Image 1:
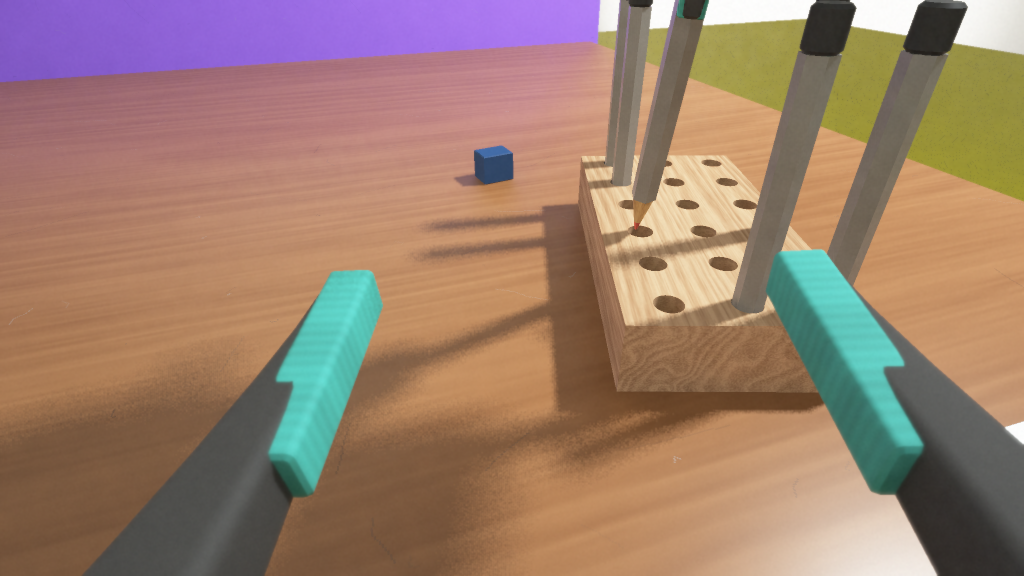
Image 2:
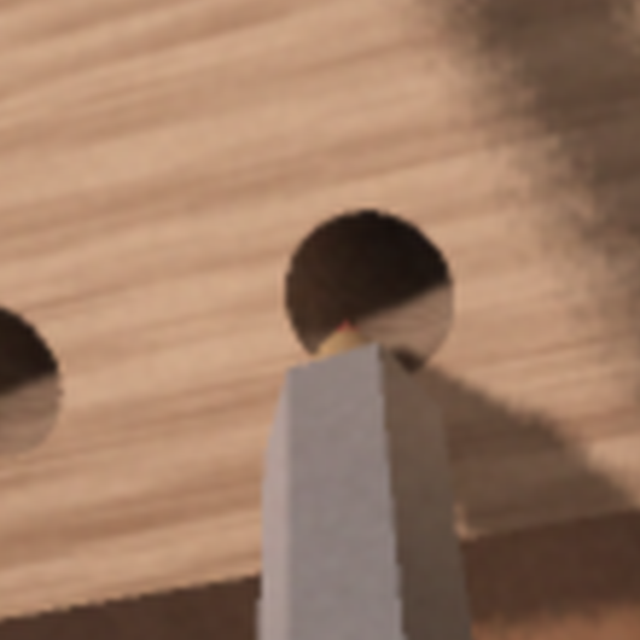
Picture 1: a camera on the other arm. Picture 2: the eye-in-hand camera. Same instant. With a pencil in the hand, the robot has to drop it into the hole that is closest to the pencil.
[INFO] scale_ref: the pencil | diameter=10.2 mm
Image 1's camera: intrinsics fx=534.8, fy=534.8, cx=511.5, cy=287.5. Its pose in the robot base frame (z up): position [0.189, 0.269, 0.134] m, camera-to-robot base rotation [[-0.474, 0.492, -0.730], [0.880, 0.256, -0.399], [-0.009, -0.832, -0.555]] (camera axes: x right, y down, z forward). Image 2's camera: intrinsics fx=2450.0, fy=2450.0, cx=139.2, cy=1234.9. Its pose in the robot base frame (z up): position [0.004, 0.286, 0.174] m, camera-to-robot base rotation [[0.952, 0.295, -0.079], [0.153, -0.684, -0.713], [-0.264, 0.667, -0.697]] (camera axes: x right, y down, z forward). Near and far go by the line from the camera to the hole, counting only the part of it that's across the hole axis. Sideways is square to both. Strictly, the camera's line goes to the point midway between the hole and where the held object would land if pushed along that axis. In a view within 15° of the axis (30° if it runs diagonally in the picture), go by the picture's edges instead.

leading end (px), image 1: (635, 228)
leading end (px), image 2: (346, 332)
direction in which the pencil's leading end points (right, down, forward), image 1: [-0.02, 0.68, 0.74]
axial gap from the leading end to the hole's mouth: 0.3 mm
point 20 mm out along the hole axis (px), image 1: (646, 186)
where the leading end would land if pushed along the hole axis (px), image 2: (347, 330)
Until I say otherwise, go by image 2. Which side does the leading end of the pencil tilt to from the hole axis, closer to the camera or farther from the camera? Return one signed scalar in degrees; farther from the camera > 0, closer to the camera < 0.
10
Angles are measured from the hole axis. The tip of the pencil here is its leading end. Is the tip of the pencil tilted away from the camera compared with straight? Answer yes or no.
yes
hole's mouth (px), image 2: (369, 298)
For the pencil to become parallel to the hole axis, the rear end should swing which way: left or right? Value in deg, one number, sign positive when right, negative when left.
-9
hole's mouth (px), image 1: (640, 231)
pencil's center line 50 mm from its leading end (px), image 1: (662, 120)
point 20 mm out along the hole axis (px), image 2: (297, 443)
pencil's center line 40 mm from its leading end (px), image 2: (360, 598)
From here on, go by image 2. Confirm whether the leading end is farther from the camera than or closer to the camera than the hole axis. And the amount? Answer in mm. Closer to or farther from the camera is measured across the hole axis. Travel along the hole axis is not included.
farther, 2.5 mm
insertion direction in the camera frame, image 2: [0.26, -0.67, 0.70]
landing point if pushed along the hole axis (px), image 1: (635, 229)
